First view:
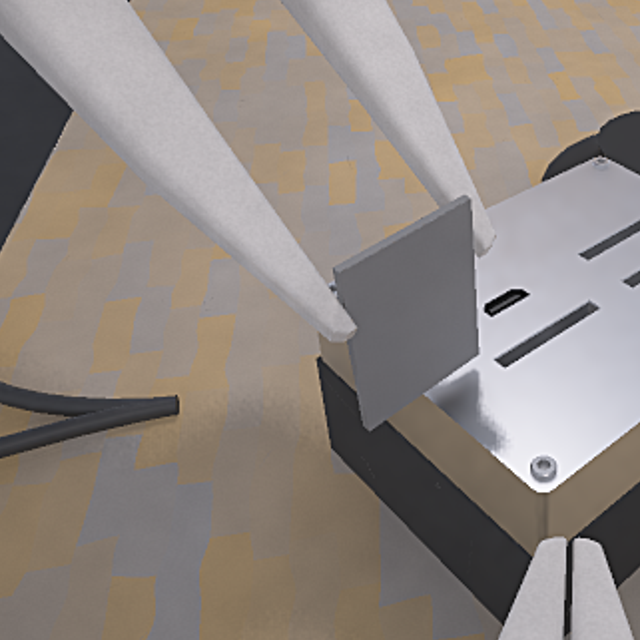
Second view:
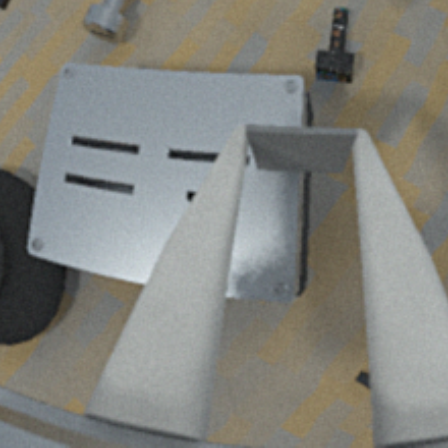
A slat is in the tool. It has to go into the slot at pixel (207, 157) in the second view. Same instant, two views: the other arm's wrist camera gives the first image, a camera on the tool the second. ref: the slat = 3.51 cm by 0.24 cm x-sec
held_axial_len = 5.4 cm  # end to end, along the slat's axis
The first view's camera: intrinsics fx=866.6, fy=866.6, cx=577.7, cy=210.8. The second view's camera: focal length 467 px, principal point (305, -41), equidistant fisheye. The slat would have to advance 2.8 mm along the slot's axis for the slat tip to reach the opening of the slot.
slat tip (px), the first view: (423, 389)
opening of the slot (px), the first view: (549, 332)
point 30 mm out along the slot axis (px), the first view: (551, 246)
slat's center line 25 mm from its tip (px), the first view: (416, 322)
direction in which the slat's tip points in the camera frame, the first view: [-0.04, 0.76, 0.64]
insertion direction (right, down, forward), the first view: [-0.04, 0.84, 0.54]
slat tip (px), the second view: (299, 169)
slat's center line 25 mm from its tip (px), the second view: (300, 154)
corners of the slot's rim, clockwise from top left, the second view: (168, 148), (249, 155), (248, 164), (167, 157)
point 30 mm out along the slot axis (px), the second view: (186, 142)
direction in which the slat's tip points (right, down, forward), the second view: [-0.02, 0.63, 0.77]
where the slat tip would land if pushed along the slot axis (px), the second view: (300, 170)
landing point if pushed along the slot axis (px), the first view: (424, 397)

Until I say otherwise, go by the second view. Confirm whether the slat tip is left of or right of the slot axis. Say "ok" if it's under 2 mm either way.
right

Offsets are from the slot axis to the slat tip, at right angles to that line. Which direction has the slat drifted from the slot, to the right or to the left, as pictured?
It has drifted to the right.

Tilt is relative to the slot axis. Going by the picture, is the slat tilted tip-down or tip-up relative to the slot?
tip-down

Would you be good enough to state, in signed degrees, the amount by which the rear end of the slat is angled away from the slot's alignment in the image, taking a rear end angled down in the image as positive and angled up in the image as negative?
-5°

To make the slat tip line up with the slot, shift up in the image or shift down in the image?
up
